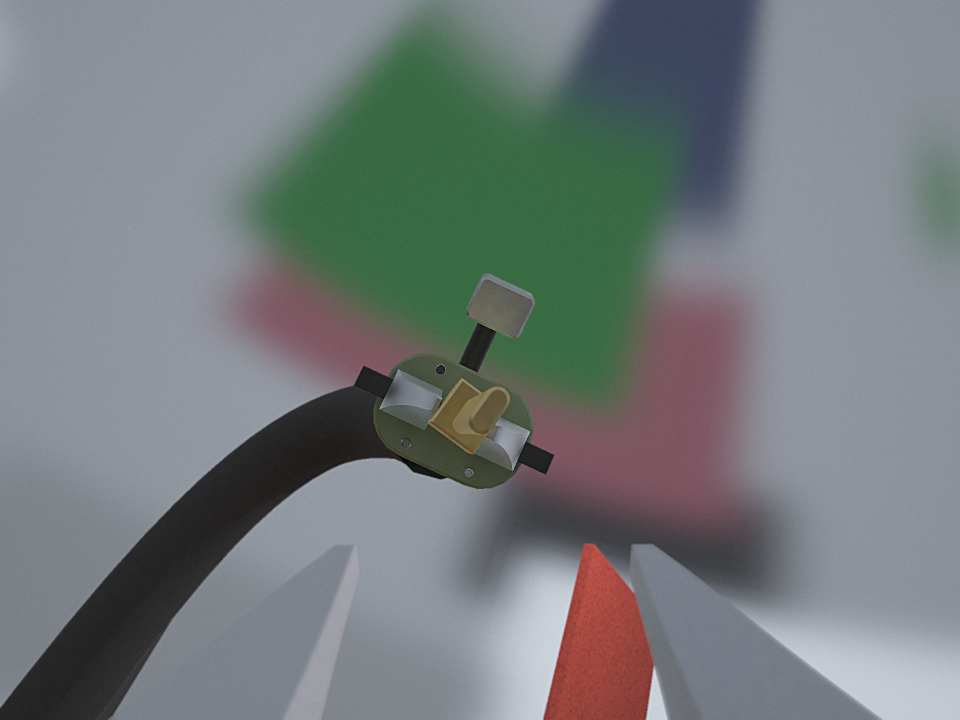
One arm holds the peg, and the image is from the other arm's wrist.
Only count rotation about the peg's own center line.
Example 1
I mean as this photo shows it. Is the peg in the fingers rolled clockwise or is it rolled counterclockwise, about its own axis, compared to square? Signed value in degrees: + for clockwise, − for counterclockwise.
+11
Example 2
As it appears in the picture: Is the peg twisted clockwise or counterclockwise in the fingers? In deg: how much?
clockwise, 11°
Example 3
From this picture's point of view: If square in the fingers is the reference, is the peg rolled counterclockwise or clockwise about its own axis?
clockwise
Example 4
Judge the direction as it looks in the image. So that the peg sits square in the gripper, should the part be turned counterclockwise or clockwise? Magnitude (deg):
counterclockwise, 11°
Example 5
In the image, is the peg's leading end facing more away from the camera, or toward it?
toward
